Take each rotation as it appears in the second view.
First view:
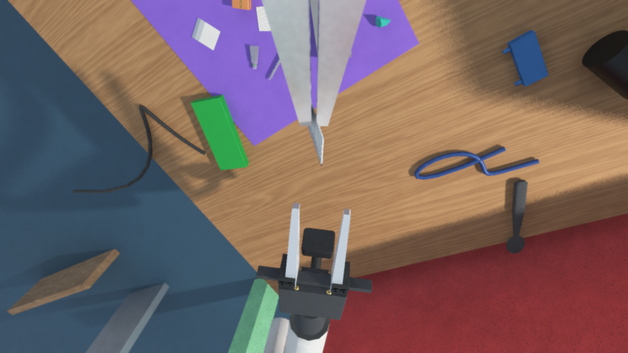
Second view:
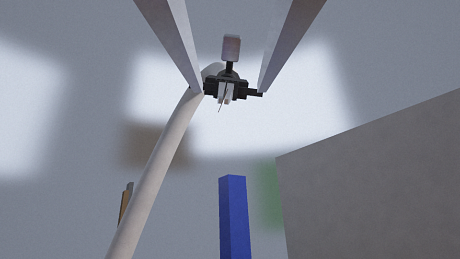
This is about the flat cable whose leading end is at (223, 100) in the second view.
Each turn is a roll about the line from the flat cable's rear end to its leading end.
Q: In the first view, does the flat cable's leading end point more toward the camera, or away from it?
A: away
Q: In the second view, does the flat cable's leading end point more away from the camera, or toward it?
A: toward
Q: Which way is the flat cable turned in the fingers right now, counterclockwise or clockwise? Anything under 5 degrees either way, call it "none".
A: clockwise
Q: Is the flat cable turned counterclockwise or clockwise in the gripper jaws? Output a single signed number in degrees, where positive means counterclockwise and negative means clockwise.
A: -16
